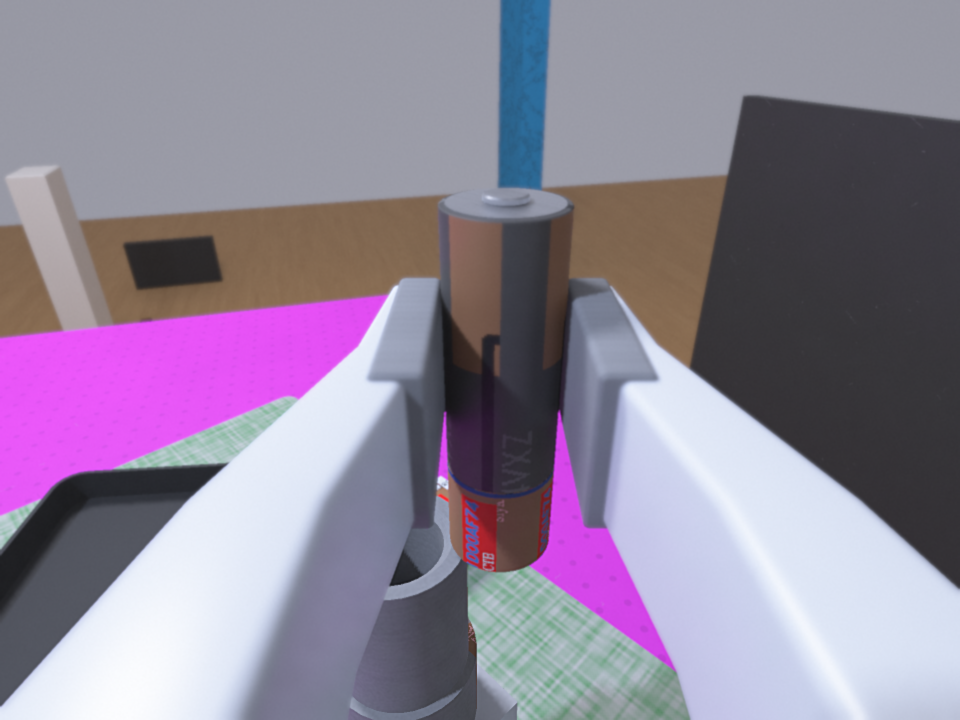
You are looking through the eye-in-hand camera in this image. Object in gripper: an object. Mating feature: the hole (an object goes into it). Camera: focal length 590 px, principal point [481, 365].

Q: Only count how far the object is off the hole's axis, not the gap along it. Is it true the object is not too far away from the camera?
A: Yes
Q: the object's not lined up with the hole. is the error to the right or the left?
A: to the right
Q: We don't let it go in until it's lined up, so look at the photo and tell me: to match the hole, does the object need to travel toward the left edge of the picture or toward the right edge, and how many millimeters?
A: Toward the left edge, 23 mm
